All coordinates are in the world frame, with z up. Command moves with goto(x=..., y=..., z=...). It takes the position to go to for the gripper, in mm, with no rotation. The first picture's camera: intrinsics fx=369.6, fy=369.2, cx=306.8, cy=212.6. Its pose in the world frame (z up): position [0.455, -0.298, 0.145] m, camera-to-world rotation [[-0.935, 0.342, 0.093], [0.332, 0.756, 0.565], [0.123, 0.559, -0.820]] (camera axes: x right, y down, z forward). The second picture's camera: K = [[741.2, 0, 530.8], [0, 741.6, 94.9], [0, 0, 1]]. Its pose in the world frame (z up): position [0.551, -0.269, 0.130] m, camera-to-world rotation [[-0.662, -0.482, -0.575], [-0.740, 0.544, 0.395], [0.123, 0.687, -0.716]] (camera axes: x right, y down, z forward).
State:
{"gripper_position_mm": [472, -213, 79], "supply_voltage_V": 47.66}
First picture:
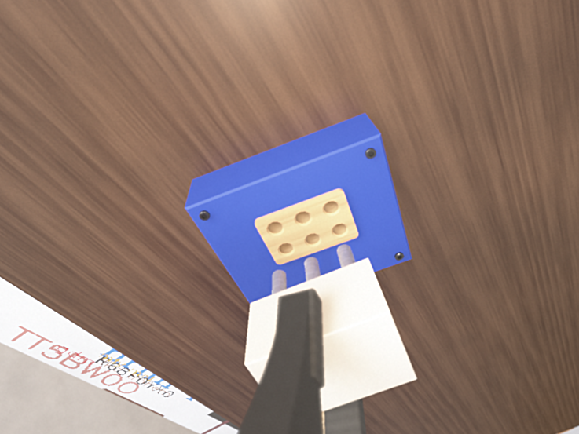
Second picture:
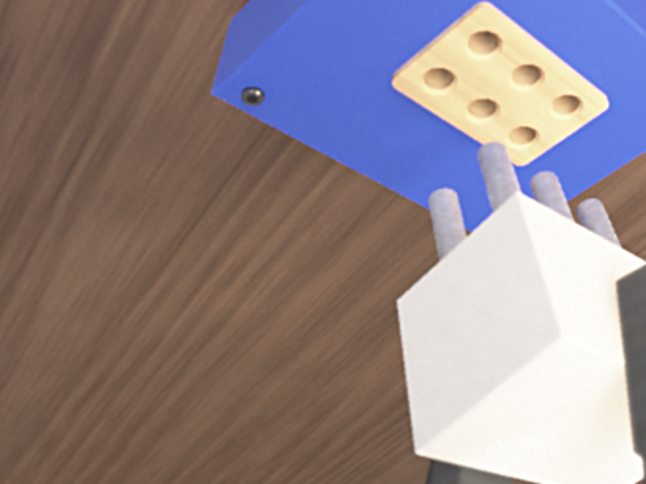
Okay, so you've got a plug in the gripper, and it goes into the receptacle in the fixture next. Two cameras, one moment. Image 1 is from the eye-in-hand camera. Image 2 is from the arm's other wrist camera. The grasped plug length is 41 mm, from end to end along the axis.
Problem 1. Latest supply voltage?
47.66 V
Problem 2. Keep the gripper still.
goto(x=472, y=-213, z=79)
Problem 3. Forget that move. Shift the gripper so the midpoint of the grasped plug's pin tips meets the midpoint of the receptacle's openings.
goto(x=472, y=-213, z=52)
